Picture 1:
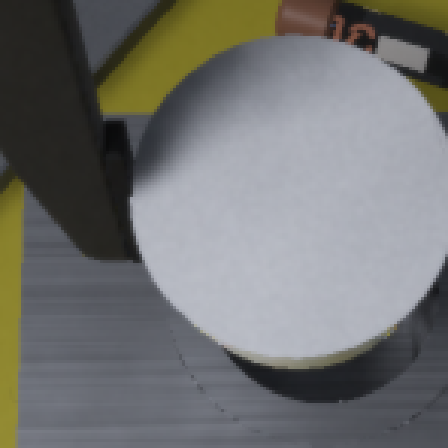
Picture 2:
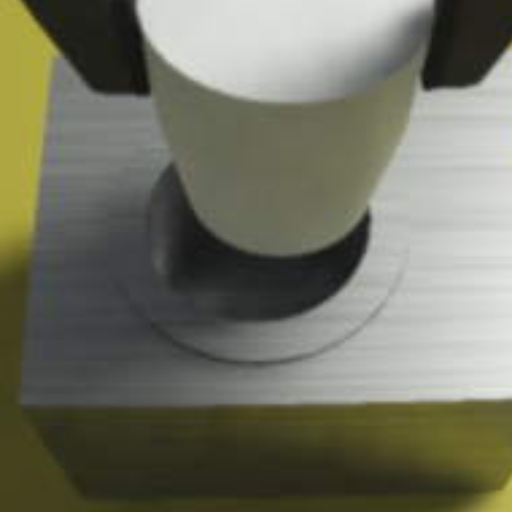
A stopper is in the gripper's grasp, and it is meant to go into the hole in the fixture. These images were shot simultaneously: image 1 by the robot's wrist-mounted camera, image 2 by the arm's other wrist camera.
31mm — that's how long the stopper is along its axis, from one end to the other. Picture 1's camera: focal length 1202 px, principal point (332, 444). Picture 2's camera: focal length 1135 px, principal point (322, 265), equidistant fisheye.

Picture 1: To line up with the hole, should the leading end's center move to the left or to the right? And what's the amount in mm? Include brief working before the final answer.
Leading end at (300, 264), hole at (322, 289)
Gap along the axis ≈ 9.9 mm
Pushed straight in, it lands at (299, 290)
Its miss has a component of 22.3 px to the left
Scale that way ≈ 7.77 px/mm
Offset = 22.3 / 7.77 = 2.9 mm
Final answer: Right, 2.9 mm

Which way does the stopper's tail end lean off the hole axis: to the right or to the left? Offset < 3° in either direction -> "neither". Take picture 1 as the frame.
neither

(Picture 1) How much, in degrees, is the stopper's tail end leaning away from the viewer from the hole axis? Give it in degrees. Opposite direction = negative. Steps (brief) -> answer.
Leading end at (300, 264)
30 mm back along its center line: (294, 199)
If it were straight, that would be at (303, 158)
The difference has a component of 39.5 px toward the viewer
At about 9.78 px/mm, that's 39.5 / 9.78 = 4.0 mm
Its tail end leans asin(4.0 / 30) = 8° that way, so its leading end points away from the viewer
Final answer: -8

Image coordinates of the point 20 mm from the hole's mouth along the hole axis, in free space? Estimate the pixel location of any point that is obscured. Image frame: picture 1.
(327, 233)

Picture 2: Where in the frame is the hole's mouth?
(258, 218)

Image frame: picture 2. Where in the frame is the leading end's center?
(279, 179)

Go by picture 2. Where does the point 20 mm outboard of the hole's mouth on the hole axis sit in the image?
(254, 136)

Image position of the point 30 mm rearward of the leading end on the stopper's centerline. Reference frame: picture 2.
(286, 2)

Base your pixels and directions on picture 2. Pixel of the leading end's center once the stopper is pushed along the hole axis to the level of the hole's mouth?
(280, 217)

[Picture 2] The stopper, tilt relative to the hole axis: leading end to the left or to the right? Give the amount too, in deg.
Left, 2°

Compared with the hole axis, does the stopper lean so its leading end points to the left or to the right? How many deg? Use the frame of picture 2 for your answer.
Left, 2°

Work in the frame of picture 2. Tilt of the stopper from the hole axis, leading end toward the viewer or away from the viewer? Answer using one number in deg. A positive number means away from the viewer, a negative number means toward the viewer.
-8

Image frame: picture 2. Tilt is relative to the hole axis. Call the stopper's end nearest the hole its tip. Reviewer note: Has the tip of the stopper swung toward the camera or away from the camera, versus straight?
The tip has swung 8° toward the camera.
